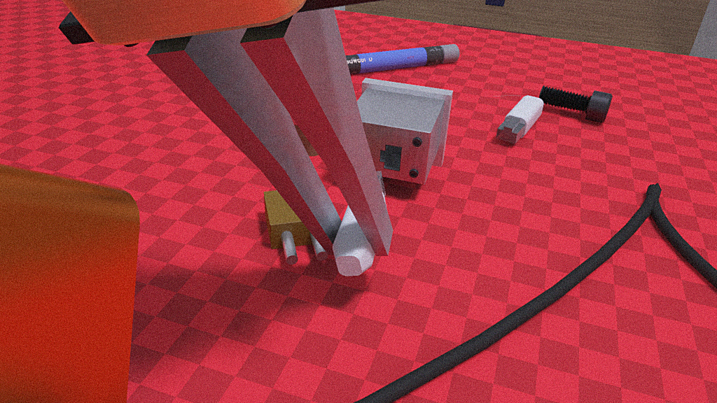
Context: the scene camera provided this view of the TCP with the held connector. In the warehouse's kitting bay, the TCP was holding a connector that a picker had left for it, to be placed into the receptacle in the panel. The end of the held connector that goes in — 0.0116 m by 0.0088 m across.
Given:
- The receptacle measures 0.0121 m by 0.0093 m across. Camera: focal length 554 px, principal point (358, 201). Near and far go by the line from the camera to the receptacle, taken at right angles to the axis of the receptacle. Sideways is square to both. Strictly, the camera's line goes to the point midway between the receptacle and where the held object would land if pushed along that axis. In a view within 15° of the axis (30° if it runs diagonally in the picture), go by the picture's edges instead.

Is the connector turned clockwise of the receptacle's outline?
No.

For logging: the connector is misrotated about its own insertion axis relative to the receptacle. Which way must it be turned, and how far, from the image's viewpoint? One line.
clockwise 14 degrees

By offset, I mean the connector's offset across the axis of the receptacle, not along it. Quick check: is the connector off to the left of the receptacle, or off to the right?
It's off to the left.

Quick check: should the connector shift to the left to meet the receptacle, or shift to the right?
It should shift to the right.

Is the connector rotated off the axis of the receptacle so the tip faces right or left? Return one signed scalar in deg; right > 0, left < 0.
-5

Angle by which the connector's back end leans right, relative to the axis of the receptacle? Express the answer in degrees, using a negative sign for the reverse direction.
+5
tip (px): (376, 183)
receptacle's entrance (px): (392, 158)
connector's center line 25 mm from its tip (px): (365, 216)
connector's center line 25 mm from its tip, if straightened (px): (359, 215)
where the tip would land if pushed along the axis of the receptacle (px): (390, 155)
